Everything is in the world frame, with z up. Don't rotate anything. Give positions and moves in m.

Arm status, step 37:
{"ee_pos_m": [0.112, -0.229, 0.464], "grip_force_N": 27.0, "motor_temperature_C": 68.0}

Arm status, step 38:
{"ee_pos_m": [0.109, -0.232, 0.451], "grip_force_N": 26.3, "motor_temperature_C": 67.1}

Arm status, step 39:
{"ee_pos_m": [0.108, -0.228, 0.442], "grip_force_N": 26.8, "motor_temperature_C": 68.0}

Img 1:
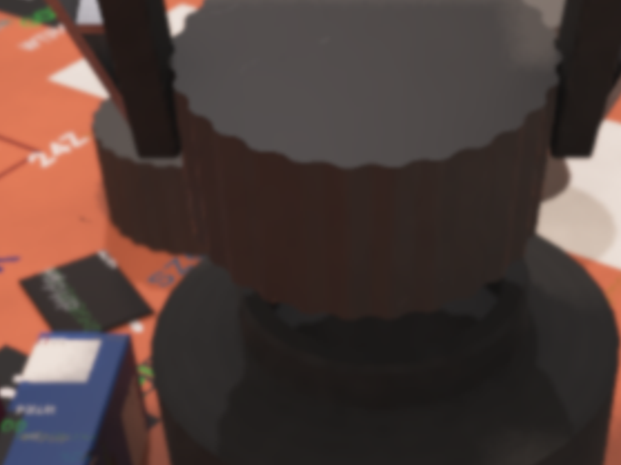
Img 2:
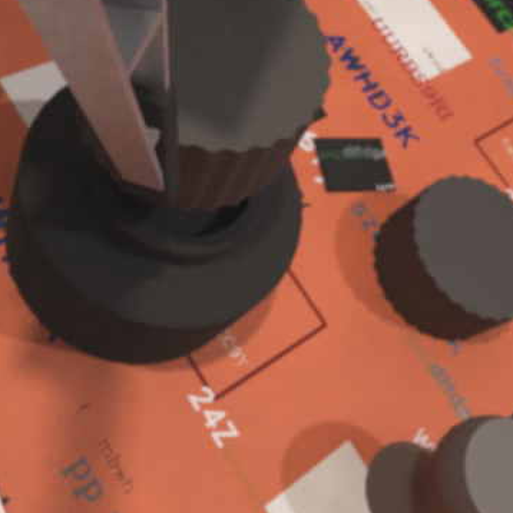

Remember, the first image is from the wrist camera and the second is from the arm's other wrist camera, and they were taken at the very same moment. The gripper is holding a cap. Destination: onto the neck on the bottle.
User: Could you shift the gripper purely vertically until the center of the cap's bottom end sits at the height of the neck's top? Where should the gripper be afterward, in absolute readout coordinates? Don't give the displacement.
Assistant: [0.108, -0.228, 0.422]

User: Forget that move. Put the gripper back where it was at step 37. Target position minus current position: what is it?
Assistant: [0.004, -0.001, 0.022]

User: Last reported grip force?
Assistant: 26.8 N

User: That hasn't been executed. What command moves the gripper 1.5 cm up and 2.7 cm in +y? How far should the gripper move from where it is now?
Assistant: [0.000, 0.027, 0.015]
